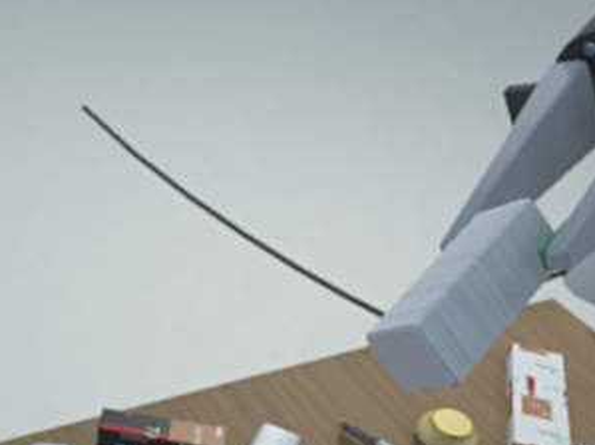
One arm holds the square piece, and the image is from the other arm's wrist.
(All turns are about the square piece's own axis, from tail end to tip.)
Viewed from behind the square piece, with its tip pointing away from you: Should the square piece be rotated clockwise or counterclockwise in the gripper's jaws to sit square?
Counterclockwise
